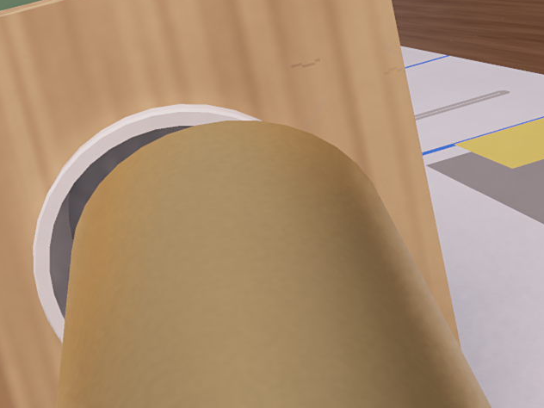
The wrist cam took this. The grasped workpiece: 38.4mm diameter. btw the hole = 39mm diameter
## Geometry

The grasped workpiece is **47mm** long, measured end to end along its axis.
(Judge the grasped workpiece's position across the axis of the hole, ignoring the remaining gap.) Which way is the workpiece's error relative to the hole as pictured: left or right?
Right
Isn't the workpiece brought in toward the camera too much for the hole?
Yes
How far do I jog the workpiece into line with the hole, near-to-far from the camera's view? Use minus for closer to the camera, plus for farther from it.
+5.2 mm
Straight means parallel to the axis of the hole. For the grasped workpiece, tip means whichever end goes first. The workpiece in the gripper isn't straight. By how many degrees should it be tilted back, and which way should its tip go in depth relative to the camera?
15°, tip away from the camera
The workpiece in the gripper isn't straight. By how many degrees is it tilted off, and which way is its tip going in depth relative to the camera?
15°, tip toward the camera
